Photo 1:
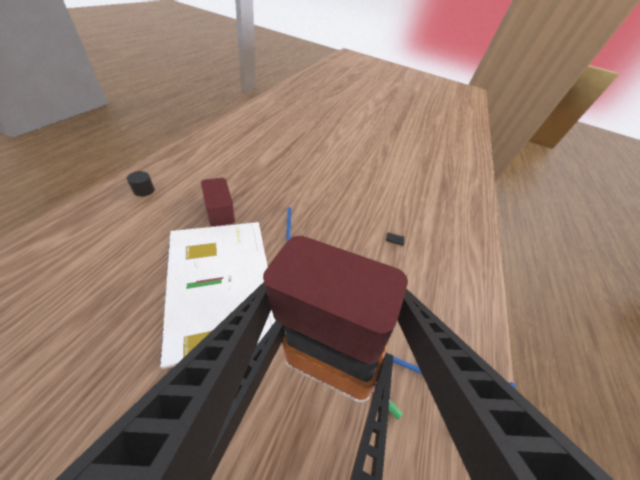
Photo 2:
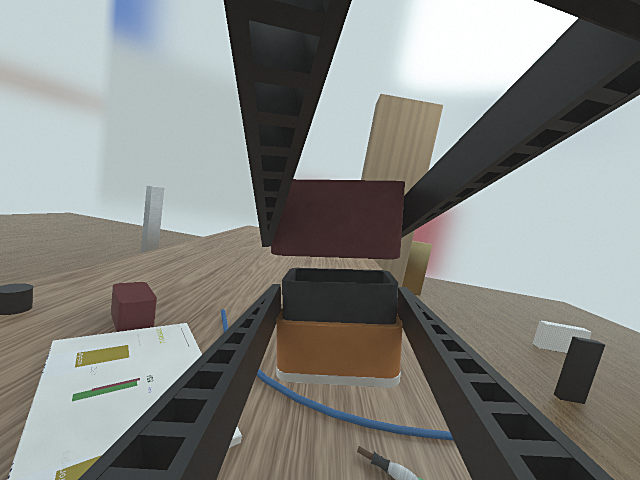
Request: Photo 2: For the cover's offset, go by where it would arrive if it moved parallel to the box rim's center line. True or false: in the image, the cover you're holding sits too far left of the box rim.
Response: True

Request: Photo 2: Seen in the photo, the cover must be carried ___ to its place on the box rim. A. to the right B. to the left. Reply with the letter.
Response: A

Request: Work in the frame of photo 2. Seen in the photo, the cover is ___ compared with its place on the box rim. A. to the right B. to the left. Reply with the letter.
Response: B
